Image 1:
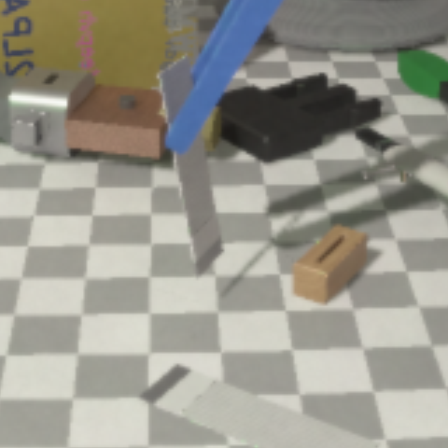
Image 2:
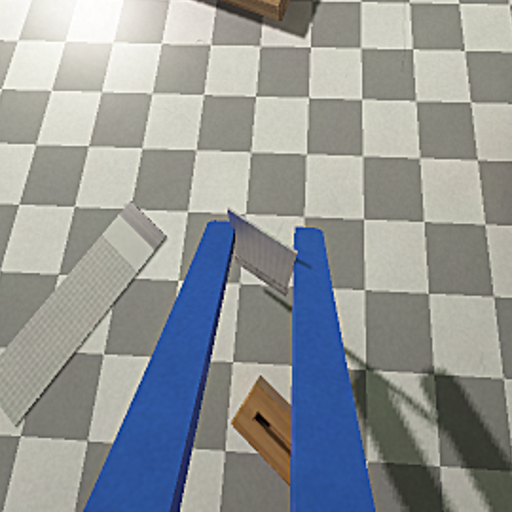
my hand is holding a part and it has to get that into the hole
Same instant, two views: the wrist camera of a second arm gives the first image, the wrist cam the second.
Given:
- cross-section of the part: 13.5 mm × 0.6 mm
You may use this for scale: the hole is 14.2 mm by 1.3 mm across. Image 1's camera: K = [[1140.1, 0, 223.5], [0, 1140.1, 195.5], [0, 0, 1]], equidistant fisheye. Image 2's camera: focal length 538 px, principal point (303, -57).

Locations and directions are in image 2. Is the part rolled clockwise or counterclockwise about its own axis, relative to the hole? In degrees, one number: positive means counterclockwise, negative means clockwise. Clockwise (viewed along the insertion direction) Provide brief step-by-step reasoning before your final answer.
Across its tip, its midline runs from (236, 262) to (286, 295)
Matched to the hole, that would run from (239, 258) to (284, 299)
So it's rolled about 8° counterclockwise
So: 8
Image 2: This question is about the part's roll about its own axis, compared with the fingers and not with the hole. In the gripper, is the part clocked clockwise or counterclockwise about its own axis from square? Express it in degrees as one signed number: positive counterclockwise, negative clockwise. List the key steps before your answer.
Across its tip, its midline runs from (236, 262) to (286, 295)
Square in the fingers, that would run from (232, 276) to (290, 280)
So it's rolled about 26° clockwise
So: -26
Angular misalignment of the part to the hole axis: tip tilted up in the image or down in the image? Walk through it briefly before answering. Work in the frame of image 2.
Tip at (261, 278)
30 mm back along its center line: (261, 251)
If it were straight, that would be at (242, 280)
The difference has a component of 29.1 px up in the image
At about 6.21 px/mm, that's 29.1 / 6.21 = 4.7 mm
Its back end leans asin(4.7 / 30) = 9° that way, so its tip points down in the image
So: Down
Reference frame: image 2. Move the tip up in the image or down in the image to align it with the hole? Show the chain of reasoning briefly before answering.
Tip at (261, 278), hole at (282, 443)
Gap along the axis ≈ 0.4 mm
Pushed straight in, it lands at (261, 278)
Its miss has a component of 164.4 px up in the image
Scale that way ≈ 5.71 px/mm
Offset = 164.4 / 5.71 = 28.8 mm
So: Down
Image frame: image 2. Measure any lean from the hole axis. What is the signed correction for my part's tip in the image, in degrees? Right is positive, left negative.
6°
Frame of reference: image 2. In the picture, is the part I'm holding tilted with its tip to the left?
Yes
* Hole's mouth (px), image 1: (331, 247)
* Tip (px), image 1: (210, 264)
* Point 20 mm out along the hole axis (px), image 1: (336, 171)
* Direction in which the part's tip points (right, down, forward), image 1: [0.16, 0.91, 0.38]
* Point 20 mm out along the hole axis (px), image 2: (273, 475)
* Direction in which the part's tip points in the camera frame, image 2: [-0.06, 0.64, 0.76]
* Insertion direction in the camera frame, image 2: [0.05, 0.52, 0.85]
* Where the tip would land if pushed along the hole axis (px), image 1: (210, 265)
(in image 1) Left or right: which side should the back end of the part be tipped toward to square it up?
Right
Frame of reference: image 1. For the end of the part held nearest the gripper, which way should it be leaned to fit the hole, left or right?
right
